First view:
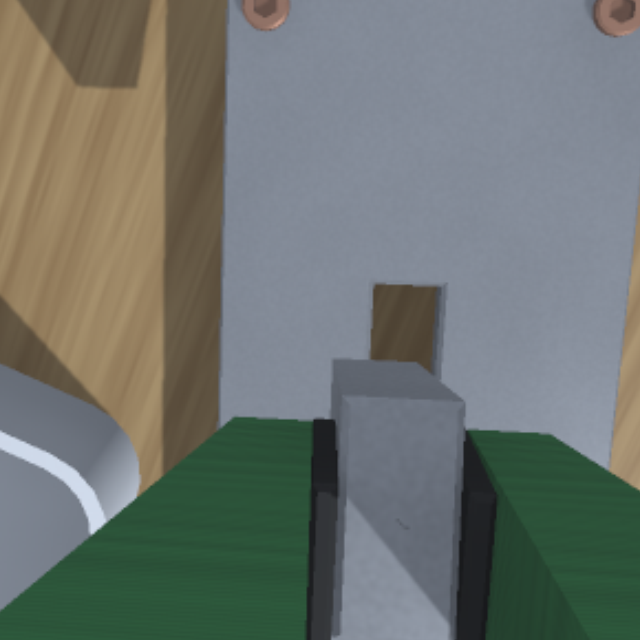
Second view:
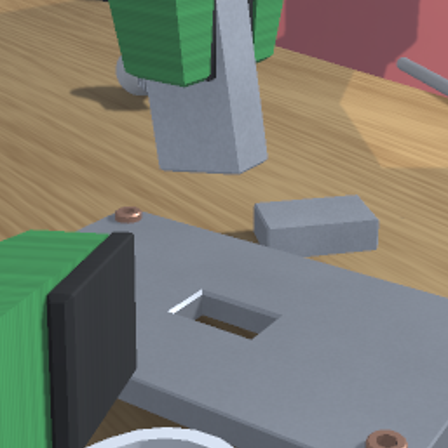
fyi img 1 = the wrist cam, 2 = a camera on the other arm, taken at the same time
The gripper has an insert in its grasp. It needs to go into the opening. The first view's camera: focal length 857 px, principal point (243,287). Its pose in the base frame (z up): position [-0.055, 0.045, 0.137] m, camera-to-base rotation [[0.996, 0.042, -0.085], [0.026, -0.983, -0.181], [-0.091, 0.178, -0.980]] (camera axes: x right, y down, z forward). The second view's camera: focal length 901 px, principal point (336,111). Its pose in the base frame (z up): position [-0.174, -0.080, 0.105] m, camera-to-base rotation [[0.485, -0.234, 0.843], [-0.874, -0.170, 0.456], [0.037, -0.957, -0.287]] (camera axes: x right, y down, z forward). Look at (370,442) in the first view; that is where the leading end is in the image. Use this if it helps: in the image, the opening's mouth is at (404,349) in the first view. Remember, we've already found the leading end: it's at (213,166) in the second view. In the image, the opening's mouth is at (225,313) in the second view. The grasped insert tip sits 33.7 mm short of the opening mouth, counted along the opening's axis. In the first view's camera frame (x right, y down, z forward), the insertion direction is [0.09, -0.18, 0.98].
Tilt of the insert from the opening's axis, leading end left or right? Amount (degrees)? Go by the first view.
Left, 3°
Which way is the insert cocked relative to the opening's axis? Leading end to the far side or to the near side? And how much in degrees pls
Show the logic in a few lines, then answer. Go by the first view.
If it were straight, the insert would be seen about 21° from end-on
It's seen about 11° from end-on
Its back end leans 21 - 11 = 10° to the near side, so its leading end points to the far side
So: Far side, 10°
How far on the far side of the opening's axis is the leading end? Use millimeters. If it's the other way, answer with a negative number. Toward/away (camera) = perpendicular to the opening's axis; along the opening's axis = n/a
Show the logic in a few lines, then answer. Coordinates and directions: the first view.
The first view: leading end at (370,442), opening at (404,349)
The second view: leading end at (213,166), opening at (225,313)
Let g be the gap along the axis, d the offset away from the first view's camera, and s the offset to the right in the first view
s ≈ -6.9 mm
In the first view it looks 8.3 mm out along the axis: 0.26 g + 0.96 d + 0.1 s = 8.3
In the second view it looks 26.2 mm out along the axis: 0.87 g - 0.16 d + 0.47 s = 26.2
Solving: g = 33.9 mm, d = 0.2 mm
So: 0.2
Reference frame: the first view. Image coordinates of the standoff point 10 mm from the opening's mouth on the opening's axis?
(411,367)
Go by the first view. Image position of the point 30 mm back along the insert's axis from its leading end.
(398,520)
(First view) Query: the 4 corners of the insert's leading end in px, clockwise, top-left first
(337,363), (410,367), (403,522), (331,517)
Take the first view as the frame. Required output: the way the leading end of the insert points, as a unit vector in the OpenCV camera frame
[0.08, -0.01, 1.00]
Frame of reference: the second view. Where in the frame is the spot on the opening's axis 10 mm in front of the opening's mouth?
(225,268)
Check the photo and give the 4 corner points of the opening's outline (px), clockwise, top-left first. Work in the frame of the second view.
(173,310), (202,291), (277,315), (250,337)
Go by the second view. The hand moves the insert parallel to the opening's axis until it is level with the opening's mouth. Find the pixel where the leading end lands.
(214,330)
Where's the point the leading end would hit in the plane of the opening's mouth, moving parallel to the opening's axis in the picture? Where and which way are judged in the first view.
(358,360)
